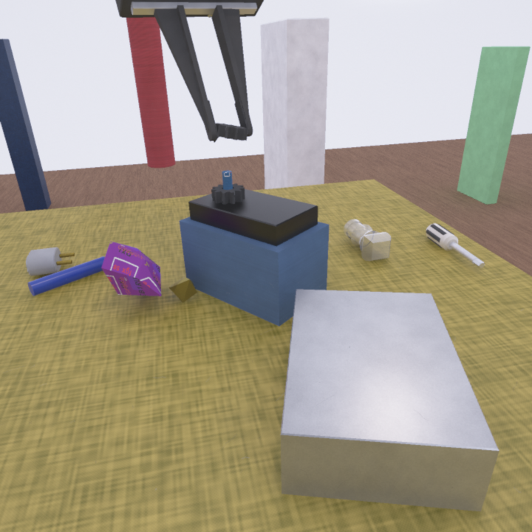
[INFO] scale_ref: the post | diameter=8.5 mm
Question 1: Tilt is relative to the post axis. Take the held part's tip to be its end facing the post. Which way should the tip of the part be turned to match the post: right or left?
Right
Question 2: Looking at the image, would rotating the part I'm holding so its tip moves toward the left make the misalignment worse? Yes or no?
Yes
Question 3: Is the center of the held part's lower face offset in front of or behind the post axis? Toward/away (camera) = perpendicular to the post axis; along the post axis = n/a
behind
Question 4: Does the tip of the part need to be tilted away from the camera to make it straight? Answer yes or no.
yes
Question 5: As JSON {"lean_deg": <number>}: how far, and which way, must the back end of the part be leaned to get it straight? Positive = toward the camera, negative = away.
{"lean_deg": 5}
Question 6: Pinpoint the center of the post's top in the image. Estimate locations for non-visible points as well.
[226, 171]
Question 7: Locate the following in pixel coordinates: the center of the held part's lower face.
[230, 137]
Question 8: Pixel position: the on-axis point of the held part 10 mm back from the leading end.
[232, 126]
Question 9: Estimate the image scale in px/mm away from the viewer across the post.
0.3
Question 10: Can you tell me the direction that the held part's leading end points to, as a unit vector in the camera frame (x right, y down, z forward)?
[-0.17, 0.92, 0.36]
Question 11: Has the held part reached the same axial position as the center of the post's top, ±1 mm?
no
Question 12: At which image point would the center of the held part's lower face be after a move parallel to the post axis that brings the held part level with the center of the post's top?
[232, 164]
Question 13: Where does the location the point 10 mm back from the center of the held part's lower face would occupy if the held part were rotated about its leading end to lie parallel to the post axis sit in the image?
[229, 126]
